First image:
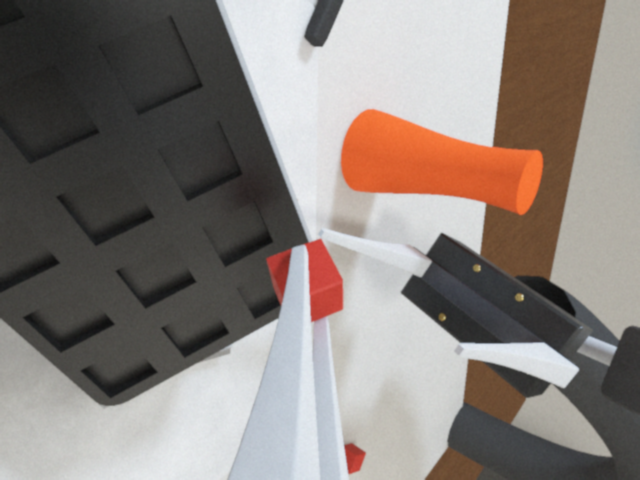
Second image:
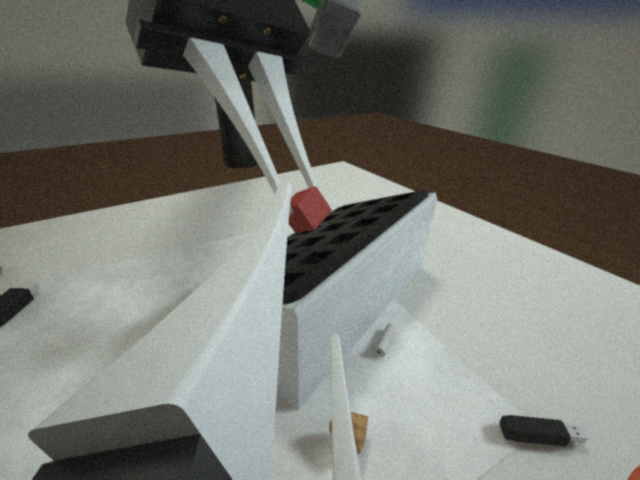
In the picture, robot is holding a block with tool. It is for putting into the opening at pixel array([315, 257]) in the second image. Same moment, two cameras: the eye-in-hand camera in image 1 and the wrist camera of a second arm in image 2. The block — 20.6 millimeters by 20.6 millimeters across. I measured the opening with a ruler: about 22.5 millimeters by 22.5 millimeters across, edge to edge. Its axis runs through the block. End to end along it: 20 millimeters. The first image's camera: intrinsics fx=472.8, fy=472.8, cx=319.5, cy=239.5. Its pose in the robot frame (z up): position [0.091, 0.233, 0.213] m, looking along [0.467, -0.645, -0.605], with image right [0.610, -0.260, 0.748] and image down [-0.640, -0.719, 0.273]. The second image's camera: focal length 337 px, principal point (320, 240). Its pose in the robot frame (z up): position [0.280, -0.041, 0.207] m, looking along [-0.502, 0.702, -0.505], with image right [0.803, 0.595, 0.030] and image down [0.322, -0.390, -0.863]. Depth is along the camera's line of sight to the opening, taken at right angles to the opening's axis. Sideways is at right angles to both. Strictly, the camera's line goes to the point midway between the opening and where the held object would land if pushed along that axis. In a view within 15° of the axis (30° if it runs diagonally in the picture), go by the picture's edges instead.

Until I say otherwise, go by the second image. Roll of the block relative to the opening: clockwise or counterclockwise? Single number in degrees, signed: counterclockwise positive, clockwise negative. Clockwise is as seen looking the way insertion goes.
-6
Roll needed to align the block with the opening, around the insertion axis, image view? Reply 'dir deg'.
ccw 6
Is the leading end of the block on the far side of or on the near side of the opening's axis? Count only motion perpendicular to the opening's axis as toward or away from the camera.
Near side
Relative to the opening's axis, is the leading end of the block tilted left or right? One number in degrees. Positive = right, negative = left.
+15
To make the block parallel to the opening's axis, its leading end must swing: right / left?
Left
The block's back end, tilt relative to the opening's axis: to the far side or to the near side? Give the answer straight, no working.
Near side
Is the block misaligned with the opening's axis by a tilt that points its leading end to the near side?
No
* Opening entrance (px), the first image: (239, 235)
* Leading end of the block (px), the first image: (296, 262)
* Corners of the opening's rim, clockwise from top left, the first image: (202, 227), (255, 200), (273, 242), (225, 267)
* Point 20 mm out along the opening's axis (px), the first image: (255, 263)
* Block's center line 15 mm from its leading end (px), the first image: (311, 295)
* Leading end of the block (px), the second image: (313, 222)
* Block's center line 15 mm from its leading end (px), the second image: (301, 203)
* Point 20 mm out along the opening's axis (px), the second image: (306, 231)
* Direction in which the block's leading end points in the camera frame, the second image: [0.54, 0.76, 0.36]
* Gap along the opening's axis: 26.7 mm
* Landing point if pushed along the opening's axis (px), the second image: (326, 258)
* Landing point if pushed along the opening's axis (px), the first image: (271, 226)
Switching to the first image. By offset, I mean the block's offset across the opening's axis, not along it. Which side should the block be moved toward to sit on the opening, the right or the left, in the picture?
left
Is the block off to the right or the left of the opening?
It's off to the right.
